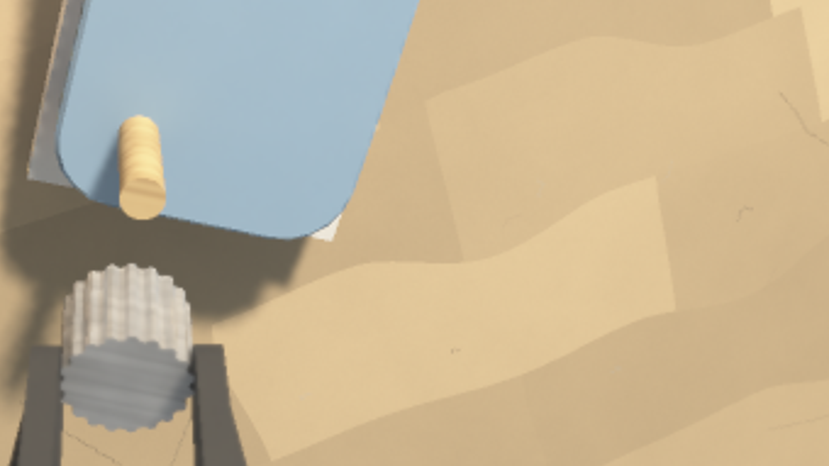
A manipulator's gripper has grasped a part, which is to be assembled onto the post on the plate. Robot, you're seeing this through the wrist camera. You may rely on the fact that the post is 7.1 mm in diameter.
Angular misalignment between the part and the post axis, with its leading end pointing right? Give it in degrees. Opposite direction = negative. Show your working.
Leading end at [126, 313]
10 mm back along its center line: [126, 364]
If it were straight, that would be at [127, 354]
The difference has a component of 1.7 px left
At about 7.74 px/mm, that's 1.7 / 7.74 = 0.2 mm
Its back end leans asin(0.2 / 10) = 1° that way, so its leading end points right
Answer: 1

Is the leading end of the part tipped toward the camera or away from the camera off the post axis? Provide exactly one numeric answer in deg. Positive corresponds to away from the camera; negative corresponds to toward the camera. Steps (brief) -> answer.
Leading end at [126, 313]
10 mm back along its center line: [126, 364]
If it were straight, that would be at [127, 354]
The difference has a component of 10.4 px away from the camera
At about 6.37 px/mm, that's 10.4 / 6.37 = 1.6 mm
Its back end leans asin(1.6 / 10) = 9° that way, so its leading end points toward the camera
Answer: -9

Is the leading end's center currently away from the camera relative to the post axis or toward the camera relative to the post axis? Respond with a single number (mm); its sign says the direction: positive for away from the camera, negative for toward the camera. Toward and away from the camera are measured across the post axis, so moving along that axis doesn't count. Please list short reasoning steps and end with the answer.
Leading end at [126, 313], post at [142, 198]
Gap along the axis ≈ 24.8 mm
Pushed straight on, it lands at [123, 227]
Its miss has a component of 27.6 px away from the camera
Scale that way ≈ 5.78 px/mm
Offset = 27.6 / 5.78 = 4.8 mm
Answer: 4.8
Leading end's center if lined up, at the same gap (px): [148, 281]
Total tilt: 10 deg
